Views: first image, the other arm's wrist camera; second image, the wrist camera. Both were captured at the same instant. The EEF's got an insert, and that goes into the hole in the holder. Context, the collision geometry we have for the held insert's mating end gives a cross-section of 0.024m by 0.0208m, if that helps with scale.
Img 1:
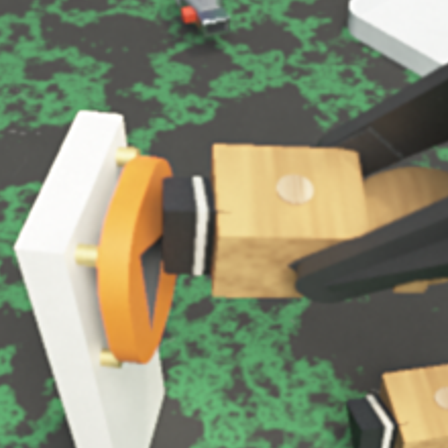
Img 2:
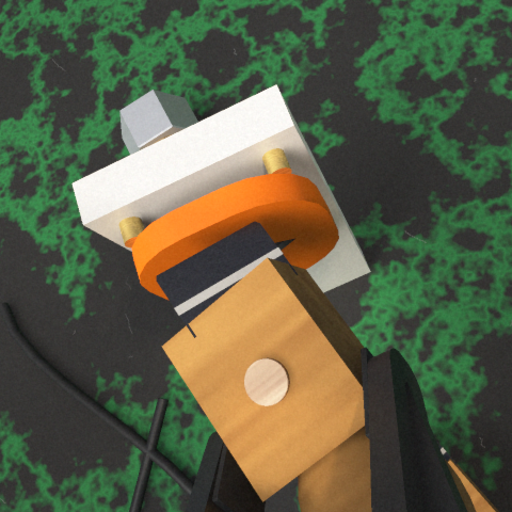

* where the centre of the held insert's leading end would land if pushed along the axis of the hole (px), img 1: [144, 218]
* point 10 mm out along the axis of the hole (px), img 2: [249, 301]

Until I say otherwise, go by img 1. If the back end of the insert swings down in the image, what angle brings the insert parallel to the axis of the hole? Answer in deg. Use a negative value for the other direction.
6

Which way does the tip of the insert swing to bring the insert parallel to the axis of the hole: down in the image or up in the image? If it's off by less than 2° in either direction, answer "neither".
up
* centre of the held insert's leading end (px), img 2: [208, 260]
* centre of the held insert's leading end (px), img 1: [162, 220]
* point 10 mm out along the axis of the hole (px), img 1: [191, 277]

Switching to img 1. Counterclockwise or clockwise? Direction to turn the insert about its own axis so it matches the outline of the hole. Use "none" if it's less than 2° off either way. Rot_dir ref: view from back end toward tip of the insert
clockwise
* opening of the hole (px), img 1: [153, 272]

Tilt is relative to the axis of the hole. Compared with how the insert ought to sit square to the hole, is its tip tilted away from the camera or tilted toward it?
Toward it

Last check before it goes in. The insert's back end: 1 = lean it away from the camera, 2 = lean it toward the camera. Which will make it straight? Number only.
2
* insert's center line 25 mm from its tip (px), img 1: [267, 223]
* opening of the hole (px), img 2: [236, 265]
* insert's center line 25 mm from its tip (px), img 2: [275, 355]
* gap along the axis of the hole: 4.4 mm
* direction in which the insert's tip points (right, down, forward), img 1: [-0.98, 0.01, -0.17]

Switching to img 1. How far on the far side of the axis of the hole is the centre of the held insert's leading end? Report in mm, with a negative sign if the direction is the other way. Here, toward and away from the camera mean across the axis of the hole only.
-13.9

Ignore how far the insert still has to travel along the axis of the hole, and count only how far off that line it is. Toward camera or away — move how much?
13.9 mm away from the camera.
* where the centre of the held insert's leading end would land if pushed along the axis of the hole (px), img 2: [202, 242]

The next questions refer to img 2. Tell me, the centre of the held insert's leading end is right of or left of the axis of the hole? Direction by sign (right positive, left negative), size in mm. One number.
-5.7

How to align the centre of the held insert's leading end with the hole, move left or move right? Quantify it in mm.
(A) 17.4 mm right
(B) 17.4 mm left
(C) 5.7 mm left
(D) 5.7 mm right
D
